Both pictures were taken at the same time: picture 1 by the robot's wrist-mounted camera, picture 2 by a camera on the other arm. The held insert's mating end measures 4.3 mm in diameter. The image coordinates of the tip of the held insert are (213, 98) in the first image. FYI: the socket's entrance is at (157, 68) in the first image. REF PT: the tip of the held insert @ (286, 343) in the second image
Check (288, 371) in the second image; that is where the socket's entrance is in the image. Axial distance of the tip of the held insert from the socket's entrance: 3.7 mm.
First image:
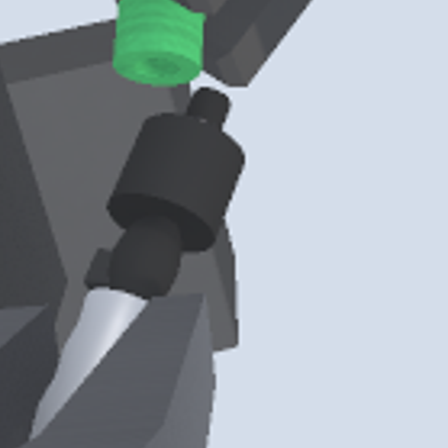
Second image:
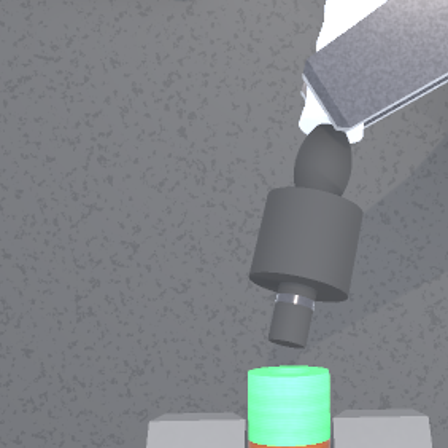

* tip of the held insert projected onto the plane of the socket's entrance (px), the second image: (287, 379)
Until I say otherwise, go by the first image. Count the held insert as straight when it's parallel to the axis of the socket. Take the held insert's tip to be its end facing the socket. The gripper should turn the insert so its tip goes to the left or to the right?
So the tip goes to the left.
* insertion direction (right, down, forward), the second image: [0.02, 0.99, -0.16]
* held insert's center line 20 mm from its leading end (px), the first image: (148, 255)
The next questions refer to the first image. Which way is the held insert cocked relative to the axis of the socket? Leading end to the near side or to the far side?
far side
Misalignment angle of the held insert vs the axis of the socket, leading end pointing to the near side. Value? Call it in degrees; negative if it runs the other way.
-9
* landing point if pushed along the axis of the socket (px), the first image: (214, 67)
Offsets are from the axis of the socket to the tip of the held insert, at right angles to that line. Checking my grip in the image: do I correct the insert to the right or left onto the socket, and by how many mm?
Left, 6.2 mm
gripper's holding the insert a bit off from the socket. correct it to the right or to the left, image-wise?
to the left
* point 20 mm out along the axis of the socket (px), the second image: (286, 199)
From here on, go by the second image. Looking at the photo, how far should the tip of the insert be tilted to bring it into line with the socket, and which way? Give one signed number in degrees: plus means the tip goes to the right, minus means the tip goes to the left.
13°
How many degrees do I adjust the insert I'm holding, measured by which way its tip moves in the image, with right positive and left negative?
13°
